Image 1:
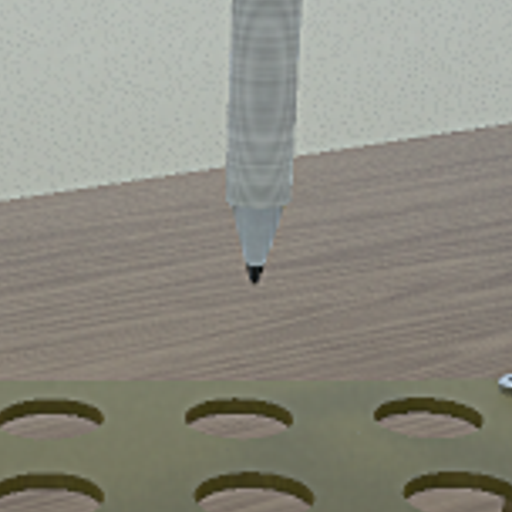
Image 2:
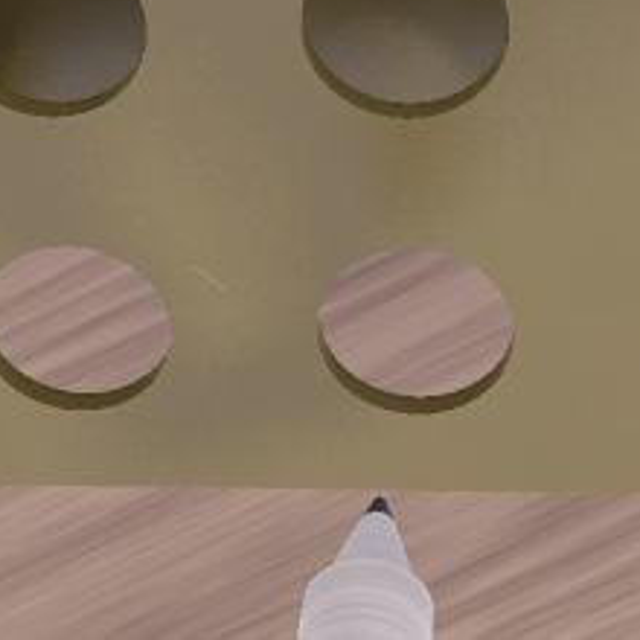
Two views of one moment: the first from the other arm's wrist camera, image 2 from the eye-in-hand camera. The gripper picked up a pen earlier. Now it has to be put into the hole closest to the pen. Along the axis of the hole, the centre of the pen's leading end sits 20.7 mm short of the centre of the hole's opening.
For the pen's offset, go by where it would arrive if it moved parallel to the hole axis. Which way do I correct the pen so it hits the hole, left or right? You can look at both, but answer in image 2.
right

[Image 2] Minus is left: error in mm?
-1 mm

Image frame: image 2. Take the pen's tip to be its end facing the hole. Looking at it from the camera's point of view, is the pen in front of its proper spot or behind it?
behind

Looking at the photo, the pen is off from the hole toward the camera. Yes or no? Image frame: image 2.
No

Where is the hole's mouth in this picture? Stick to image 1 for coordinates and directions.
(239, 418)

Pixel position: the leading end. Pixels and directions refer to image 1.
(254, 283)

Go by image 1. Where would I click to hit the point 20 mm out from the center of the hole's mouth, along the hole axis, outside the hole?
(244, 291)

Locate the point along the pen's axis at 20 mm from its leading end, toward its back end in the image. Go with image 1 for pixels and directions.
(260, 147)

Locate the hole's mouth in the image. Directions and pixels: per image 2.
(415, 332)

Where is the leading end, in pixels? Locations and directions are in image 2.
(379, 501)

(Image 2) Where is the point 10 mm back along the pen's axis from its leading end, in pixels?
(370, 586)

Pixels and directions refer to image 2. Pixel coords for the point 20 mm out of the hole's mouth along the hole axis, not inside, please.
(400, 481)

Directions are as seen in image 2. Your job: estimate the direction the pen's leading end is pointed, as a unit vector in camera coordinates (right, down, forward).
[0.06, -0.41, 0.91]

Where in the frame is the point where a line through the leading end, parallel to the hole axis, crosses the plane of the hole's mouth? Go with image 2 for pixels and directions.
(396, 346)

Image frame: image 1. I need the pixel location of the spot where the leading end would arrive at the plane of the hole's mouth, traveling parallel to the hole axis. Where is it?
(248, 414)

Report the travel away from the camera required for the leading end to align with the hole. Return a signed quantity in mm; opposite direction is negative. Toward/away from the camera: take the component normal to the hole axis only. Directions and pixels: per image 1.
-2

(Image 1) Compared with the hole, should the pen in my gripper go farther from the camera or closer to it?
It should go closer to the camera.
